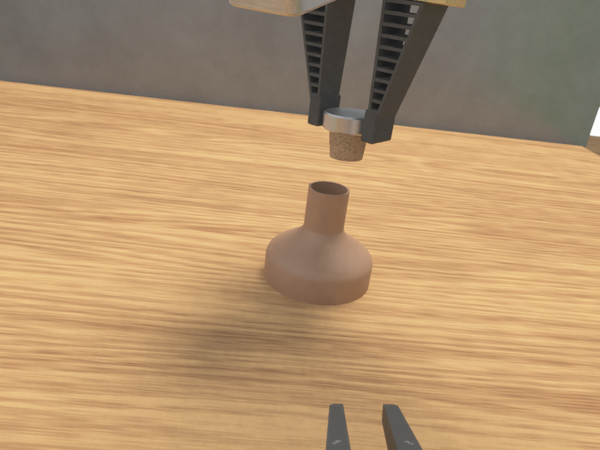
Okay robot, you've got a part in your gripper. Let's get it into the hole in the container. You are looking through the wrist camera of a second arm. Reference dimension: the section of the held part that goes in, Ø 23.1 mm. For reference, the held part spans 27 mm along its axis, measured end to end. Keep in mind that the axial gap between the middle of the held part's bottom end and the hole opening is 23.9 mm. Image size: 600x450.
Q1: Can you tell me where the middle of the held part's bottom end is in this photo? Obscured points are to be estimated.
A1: x=345, y=157

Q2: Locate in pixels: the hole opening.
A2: x=329, y=188

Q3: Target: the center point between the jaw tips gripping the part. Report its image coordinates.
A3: x=348, y=131

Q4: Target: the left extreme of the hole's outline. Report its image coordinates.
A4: x=310, y=185

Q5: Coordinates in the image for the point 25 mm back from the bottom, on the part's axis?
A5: x=350, y=116

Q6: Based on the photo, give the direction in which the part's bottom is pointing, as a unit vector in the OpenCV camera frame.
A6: [-0.08, 0.92, 0.39]

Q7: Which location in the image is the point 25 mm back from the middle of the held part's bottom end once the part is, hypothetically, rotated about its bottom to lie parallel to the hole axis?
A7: x=352, y=116

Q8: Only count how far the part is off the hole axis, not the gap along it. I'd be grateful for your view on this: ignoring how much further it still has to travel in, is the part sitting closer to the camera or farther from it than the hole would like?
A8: closer

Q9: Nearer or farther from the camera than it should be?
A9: nearer

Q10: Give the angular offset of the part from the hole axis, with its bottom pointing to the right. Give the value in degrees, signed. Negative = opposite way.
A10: 2

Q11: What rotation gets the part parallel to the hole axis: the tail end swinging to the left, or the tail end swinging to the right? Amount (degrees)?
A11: right, 2 deg
